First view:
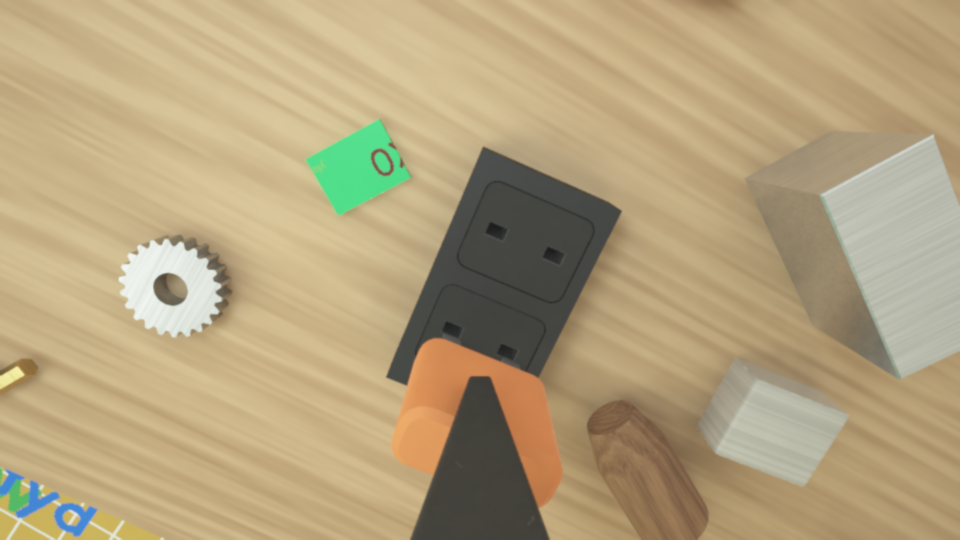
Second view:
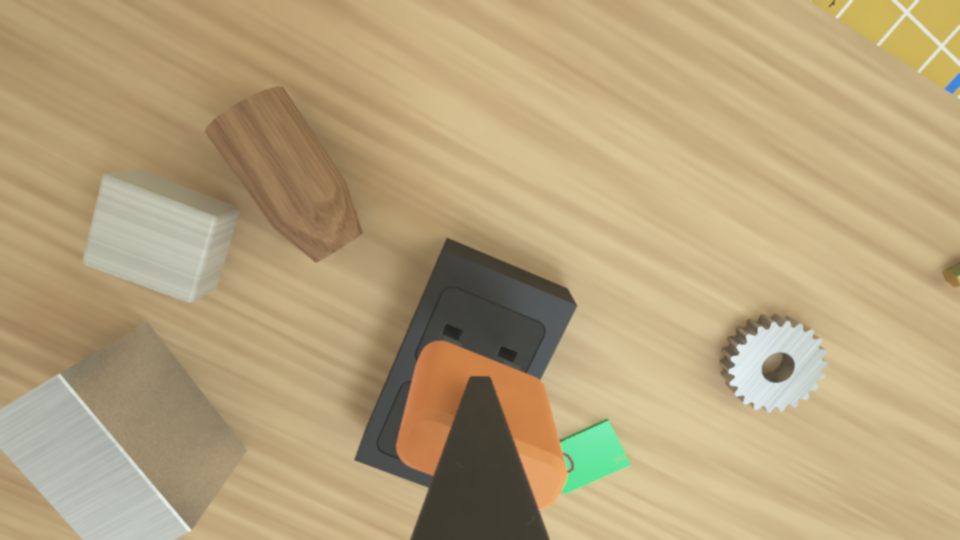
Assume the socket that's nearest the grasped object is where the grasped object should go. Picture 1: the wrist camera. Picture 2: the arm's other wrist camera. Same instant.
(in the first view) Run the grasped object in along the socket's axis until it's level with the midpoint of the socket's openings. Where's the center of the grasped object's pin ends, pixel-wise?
[479, 341]

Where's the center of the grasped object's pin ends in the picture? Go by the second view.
[480, 356]

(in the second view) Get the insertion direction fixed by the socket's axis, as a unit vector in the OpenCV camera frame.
[-0.01, -0.25, 0.97]

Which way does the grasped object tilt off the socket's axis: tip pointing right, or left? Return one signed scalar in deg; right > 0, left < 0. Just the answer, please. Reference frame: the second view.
0

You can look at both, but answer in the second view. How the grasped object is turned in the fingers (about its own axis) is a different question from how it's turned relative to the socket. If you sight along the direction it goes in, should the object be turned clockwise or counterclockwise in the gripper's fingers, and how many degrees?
Counterclockwise, 23 degrees

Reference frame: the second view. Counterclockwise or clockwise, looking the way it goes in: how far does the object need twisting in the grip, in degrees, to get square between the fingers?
counterclockwise, 23 degrees

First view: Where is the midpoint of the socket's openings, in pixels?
[480, 341]

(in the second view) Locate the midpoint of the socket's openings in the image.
[479, 343]

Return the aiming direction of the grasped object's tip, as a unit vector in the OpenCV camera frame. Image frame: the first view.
[0.01, -0.26, 0.97]

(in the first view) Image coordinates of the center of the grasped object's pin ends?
[479, 353]

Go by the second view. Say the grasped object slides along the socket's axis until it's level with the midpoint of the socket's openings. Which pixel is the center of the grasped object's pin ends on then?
[480, 343]

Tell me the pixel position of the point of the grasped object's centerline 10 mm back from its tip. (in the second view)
[480, 368]

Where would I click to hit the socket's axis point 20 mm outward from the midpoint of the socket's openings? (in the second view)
[480, 366]

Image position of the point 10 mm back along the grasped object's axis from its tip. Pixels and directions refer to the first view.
[479, 366]

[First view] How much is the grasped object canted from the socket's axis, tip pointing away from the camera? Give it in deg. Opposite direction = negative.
0
